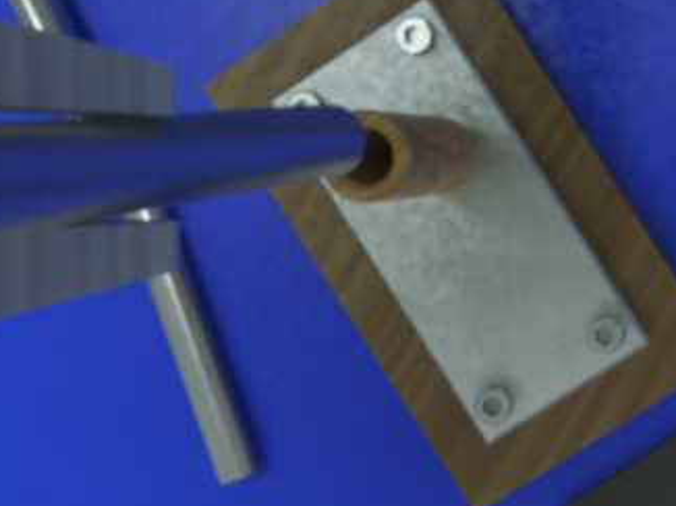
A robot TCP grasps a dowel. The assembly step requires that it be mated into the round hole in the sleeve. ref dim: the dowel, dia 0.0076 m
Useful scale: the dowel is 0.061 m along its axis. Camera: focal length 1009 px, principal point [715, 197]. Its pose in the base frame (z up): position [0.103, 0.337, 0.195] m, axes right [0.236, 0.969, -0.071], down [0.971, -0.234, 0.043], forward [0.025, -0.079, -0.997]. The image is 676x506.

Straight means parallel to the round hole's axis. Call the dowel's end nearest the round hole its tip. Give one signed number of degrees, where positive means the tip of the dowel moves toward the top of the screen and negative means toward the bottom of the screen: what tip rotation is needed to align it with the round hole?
-4
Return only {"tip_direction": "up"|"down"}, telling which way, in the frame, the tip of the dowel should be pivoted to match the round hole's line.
{"tip_direction": "down"}
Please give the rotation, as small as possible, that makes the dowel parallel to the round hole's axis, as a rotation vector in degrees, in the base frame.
[-6, -3, 0]
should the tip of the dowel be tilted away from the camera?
yes
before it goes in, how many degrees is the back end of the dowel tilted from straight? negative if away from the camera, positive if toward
-5°
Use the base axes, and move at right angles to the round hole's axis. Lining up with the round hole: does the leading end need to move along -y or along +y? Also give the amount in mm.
13 mm -y
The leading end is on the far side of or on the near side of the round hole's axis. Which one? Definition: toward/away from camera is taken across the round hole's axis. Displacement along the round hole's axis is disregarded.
near side
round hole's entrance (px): [363, 156]
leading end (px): [332, 139]
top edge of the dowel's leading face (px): [330, 104]
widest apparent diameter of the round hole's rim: 58 px
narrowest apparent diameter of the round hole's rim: 56 px
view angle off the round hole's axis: 23°
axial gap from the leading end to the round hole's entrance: 37 mm
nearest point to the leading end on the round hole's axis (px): [220, 157]
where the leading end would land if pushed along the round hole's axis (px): [447, 143]
